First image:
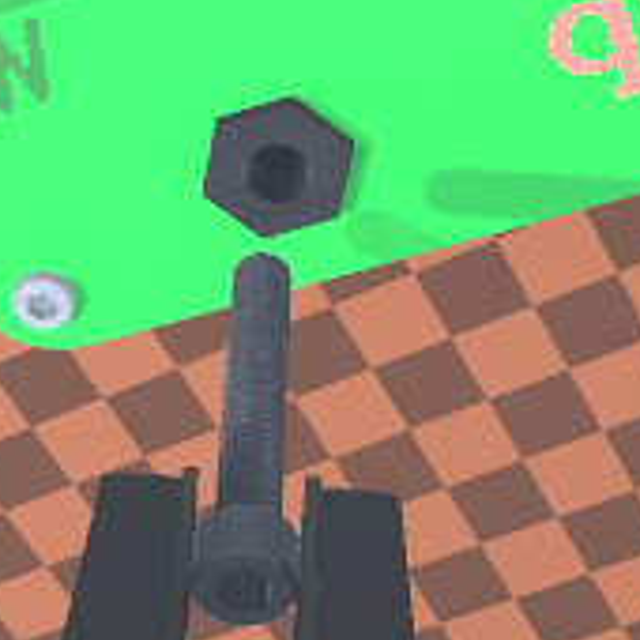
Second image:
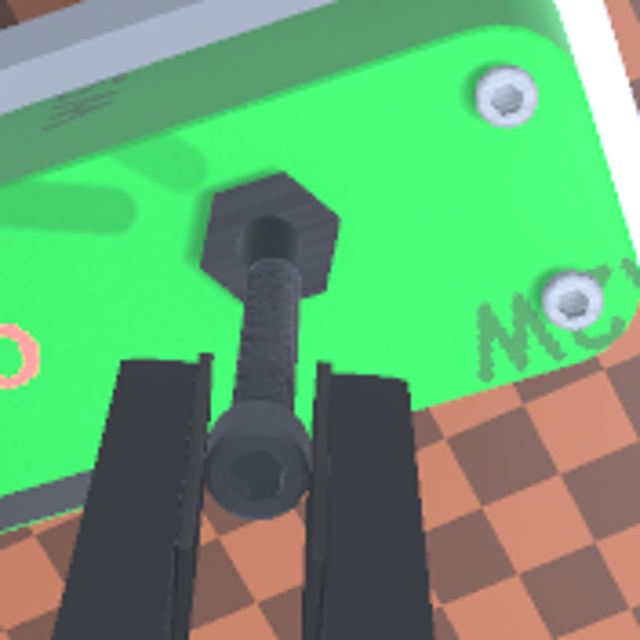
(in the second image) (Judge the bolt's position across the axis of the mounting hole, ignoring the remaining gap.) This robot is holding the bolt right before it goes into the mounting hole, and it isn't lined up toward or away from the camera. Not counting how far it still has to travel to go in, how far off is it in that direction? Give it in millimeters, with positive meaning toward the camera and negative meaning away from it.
+1.3 mm

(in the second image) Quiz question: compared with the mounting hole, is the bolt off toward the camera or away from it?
Toward it

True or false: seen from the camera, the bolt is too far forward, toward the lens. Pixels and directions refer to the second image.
True
